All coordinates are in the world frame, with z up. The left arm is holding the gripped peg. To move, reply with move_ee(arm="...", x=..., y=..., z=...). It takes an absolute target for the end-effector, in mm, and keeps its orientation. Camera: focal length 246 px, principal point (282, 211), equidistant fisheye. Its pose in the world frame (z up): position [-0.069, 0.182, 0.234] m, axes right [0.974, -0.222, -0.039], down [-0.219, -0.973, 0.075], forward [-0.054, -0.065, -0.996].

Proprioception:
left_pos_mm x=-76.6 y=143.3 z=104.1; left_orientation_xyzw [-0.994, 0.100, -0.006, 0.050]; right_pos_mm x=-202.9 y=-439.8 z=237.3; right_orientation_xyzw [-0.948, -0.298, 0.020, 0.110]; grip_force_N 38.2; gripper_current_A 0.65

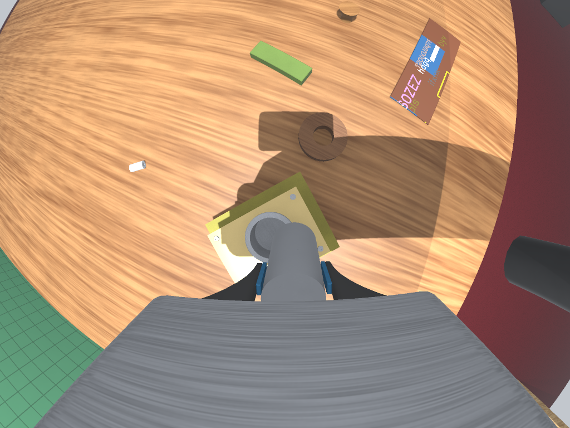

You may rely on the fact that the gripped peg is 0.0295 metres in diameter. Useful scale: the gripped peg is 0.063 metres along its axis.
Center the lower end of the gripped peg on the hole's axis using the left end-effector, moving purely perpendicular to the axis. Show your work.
Now at x=-76.6 y=143.3 z=104.1
Move by x=-16.4 y=5.0 z=0.0
x: -76.6 - 16.4 = -93.0
y: 143.3 + 5.0 = 148.3
z: 104.1 + 0.0 = 104.1
Answer: move_ee(arm="left", x=-93.0, y=148.3, z=104.1)
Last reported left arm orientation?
[-0.994, 0.100, -0.006, 0.050]
